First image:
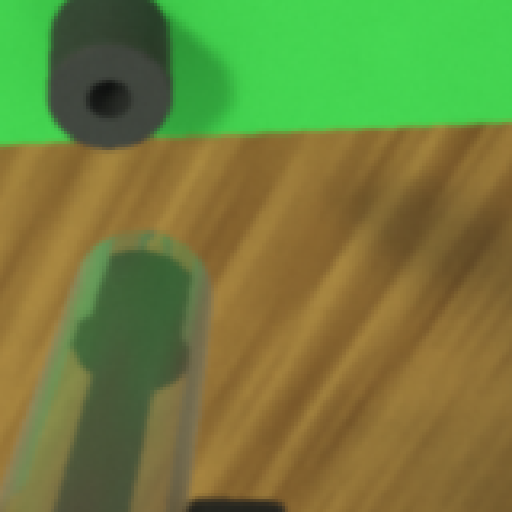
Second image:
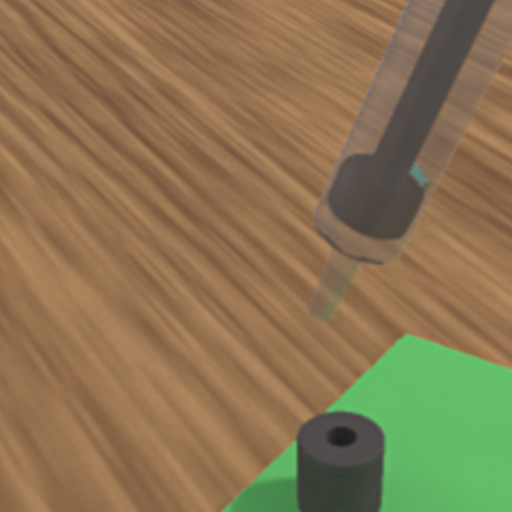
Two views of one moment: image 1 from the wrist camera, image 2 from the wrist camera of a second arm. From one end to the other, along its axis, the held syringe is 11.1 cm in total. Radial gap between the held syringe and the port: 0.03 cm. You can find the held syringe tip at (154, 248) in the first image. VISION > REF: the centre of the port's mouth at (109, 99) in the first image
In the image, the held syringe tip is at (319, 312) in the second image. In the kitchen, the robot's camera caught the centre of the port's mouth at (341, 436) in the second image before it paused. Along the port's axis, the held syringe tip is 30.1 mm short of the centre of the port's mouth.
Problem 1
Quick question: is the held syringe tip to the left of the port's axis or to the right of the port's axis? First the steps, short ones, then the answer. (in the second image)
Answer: Leading end at (319, 312), port at (341, 436)
Gap along the axis ≈ 30.1 mm
Pushed straight in, it lands at (318, 449)
Its miss has a component of 22.3 px to the left
Scale that way ≈ 5.33 px/mm
Offset = 22.3 / 5.33 = 4.2 mm
=> Left

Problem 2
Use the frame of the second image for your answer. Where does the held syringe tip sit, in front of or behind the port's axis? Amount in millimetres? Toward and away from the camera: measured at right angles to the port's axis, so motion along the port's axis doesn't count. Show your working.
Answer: The second image: leading end at (319, 312), port at (341, 436)
The first image: leading end at (154, 248), port at (109, 99)
Let g be the gap along the axis, d the offset away from the second image's camera, and s the offset to the right in the second image
s ≈ -4.2 mm
In the second image it looks 21.1 mm out along the axis: 0.78 g + 0.62 d + 0.01 s = 21.1
In the first image it looks 5.5 mm across the axis (right is positive): -0.82 d - 0.57 s = 5.5
Solving: g = 30.1 mm, d = -3.8 mm
=> 3.8 mm in front

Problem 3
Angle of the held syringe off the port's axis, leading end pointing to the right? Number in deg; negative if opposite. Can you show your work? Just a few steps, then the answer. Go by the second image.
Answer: Leading end at (319, 312)
50 mm back along its center line: (439, 63)
If it were straight, that would be at (322, 22)
The difference has a component of 117.0 px to the right
At about 6.9 px/mm, that's 117.0 / 6.9 = 17.0 mm
Its rear end leans asin(17.0 / 50) = 20° that way, so its leading end points to the left
=> -20

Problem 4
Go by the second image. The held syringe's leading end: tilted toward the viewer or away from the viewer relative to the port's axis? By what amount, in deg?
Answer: 8° away
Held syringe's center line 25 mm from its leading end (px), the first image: (137, 319)
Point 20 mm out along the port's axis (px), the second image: (343, 349)
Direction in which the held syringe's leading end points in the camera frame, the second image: [-0.38, 0.68, 0.62]
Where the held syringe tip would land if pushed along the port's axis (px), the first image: (151, 107)
